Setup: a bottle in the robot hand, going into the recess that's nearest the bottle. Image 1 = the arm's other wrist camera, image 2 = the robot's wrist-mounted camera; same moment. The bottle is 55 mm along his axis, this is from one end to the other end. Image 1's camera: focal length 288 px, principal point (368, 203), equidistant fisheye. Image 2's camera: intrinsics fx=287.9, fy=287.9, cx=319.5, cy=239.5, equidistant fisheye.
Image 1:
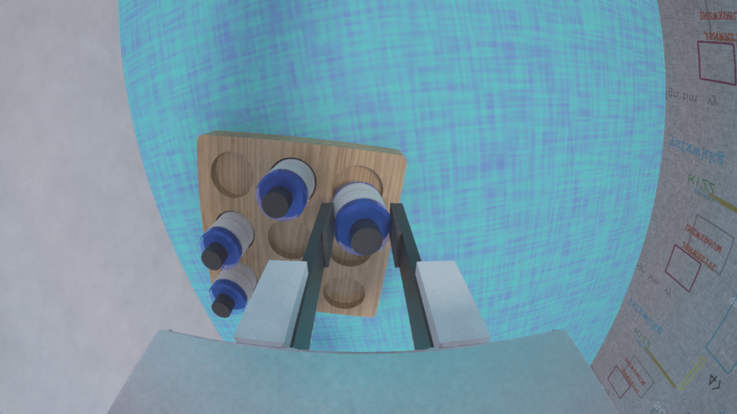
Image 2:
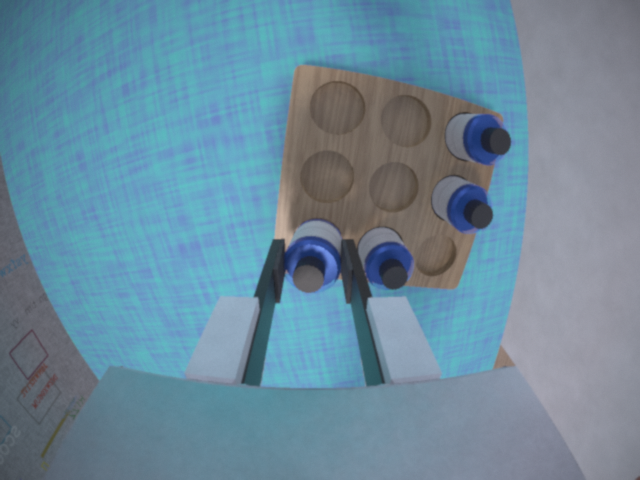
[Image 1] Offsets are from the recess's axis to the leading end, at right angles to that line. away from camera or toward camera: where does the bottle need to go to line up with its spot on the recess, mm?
toward camera, 5.6 mm
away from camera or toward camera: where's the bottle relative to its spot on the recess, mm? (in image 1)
away from camera, 5.6 mm
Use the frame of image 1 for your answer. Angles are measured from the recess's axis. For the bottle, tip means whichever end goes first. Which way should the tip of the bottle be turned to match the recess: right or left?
Right
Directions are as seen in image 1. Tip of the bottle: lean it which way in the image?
Right
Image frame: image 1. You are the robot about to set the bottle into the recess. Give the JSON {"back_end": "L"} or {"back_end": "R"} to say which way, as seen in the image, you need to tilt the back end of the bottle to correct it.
{"back_end": "L"}
